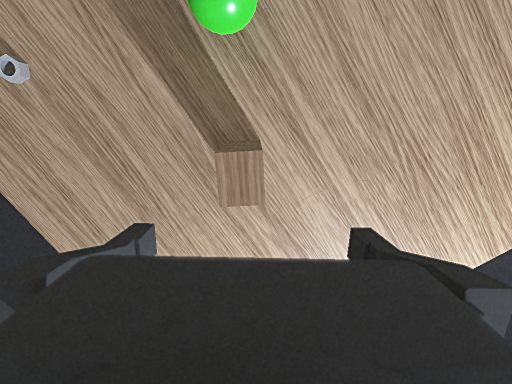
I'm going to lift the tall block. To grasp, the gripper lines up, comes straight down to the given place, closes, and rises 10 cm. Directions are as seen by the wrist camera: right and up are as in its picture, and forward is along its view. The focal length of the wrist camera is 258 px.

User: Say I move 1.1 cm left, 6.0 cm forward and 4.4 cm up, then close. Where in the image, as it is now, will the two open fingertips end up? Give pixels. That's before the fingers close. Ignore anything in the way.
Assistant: (173, 162) and (304, 165)

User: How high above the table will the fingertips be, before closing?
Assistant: 6.3 cm

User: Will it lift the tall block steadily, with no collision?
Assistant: Yes.

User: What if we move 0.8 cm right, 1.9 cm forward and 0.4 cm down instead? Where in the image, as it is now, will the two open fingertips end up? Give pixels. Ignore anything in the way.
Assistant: (182, 239) and (349, 242)

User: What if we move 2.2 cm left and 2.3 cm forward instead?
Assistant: (134, 231) and (297, 234)

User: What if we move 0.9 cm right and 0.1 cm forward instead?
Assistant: (176, 238) and (366, 242)

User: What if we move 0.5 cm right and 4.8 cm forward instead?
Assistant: (190, 225) and (330, 228)

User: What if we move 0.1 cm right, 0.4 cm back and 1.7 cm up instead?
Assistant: (155, 204) and (354, 208)

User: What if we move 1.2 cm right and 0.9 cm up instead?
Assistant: (180, 221) and (372, 224)

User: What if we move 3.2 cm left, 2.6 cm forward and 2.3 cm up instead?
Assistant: (119, 191) and (279, 195)

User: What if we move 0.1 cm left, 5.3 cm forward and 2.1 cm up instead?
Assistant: (183, 194) and (319, 196)
